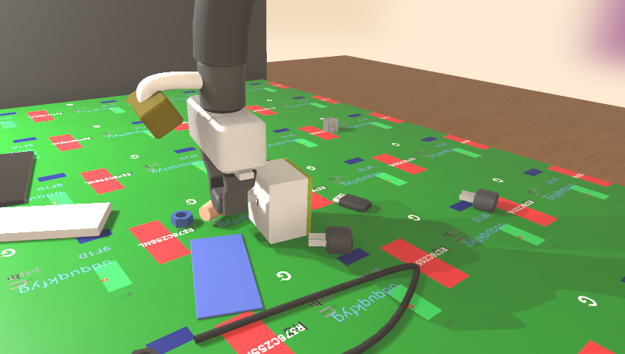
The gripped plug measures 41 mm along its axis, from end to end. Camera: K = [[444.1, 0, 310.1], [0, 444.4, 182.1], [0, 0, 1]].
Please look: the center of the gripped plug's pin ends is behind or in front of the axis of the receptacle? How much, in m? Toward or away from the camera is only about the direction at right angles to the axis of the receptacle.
Unclear from this view: probably between 0.0060 m in front and 0.0070 m behind. A closer look or another angle would help.
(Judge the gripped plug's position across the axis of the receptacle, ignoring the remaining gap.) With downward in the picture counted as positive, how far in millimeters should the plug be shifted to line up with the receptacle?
+5.4 mm
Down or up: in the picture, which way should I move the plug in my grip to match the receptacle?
down
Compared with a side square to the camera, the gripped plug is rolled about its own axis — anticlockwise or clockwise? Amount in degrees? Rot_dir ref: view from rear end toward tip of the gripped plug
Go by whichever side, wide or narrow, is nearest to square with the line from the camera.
Hard to tell from this view: somewhere between 37° clockwise and 4° clockwise. A closer look or another angle would help.
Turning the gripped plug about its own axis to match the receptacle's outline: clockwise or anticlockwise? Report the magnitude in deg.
Can't tell exactly from this view: probably between 7° clockwise and 27° anticlockwise. I'd look again from closer, or from another side.
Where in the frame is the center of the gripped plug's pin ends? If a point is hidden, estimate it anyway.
(254, 194)
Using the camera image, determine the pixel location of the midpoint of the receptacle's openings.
(255, 200)
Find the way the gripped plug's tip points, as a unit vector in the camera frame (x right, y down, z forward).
[0.90, -0.15, 0.41]
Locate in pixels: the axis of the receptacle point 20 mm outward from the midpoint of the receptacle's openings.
(236, 203)
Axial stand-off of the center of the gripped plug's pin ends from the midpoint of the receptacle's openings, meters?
0.0004 m
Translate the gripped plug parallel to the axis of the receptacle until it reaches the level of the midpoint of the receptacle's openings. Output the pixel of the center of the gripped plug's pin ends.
(255, 194)
